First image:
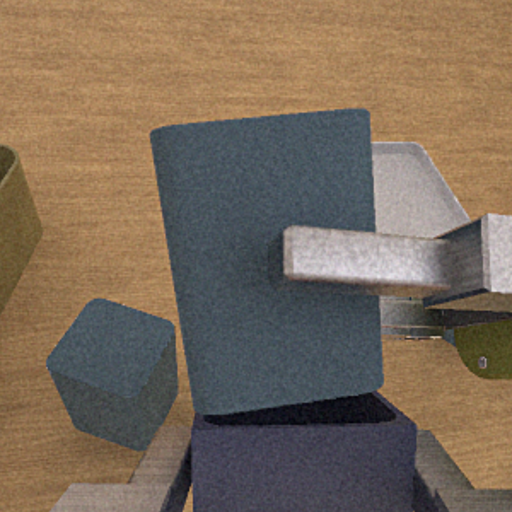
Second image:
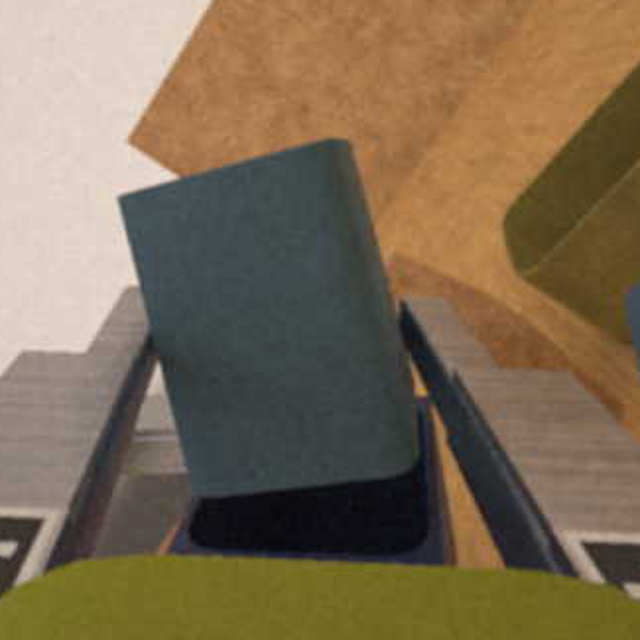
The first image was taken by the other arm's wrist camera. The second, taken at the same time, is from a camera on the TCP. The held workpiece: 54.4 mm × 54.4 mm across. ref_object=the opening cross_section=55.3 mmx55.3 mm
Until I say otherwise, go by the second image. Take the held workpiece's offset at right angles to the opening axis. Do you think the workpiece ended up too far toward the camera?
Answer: No
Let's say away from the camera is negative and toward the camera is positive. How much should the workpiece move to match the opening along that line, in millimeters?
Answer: +3.7 mm
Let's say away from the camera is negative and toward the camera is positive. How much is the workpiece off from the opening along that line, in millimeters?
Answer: -3.7 mm
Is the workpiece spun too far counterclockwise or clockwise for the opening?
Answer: Counterclockwise
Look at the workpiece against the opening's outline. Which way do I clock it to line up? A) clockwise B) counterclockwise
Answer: A
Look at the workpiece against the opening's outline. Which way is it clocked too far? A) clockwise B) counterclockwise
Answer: B
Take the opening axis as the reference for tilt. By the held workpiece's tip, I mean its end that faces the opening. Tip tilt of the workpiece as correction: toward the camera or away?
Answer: As correction, the tip should be tilted 8° away from the camera.
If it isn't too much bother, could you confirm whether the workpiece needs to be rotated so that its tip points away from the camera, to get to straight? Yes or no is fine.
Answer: Yes
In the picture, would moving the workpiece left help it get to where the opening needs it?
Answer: Yes
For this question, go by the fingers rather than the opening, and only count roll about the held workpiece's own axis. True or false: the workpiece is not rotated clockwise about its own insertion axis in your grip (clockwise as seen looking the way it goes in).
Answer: False
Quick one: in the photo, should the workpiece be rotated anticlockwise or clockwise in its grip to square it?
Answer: It should be rotated anticlockwise in its grip.
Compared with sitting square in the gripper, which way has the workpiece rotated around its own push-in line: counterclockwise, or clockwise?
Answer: It has rotated clockwise, by 14 degrees.
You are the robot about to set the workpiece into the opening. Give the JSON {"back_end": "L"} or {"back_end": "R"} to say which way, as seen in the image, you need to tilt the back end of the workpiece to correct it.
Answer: {"back_end": "R"}
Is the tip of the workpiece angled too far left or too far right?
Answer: Too far right
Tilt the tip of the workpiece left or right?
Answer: Left
